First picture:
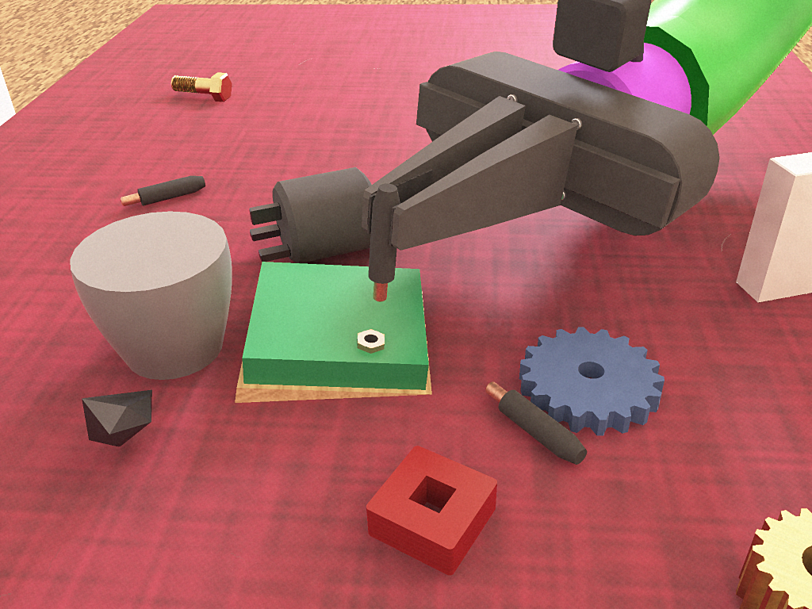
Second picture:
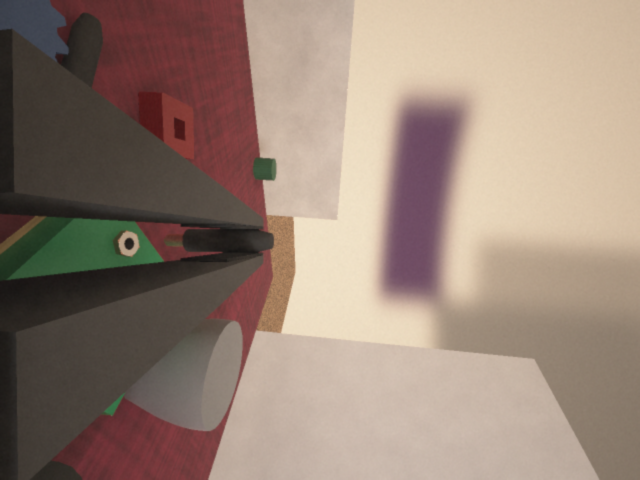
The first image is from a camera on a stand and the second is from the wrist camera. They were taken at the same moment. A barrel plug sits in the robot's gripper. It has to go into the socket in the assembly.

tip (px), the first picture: (379, 299)
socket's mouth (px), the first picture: (371, 338)
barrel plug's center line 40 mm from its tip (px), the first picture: (386, 210)
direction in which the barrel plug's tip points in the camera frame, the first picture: [-0.08, 0.81, 0.58]
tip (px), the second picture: (166, 240)
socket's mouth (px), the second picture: (129, 243)
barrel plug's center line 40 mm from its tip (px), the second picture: (250, 240)
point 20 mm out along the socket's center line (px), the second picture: (168, 244)
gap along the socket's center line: 20.4 mm
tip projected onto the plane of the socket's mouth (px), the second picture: (126, 239)
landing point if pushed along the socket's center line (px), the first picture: (376, 339)
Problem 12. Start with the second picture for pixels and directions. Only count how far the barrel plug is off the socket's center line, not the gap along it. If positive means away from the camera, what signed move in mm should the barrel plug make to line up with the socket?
+1.5 mm
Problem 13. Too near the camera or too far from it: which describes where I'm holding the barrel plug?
Too near the camera.
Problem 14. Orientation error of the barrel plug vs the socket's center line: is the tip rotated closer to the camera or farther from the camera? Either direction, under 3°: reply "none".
none
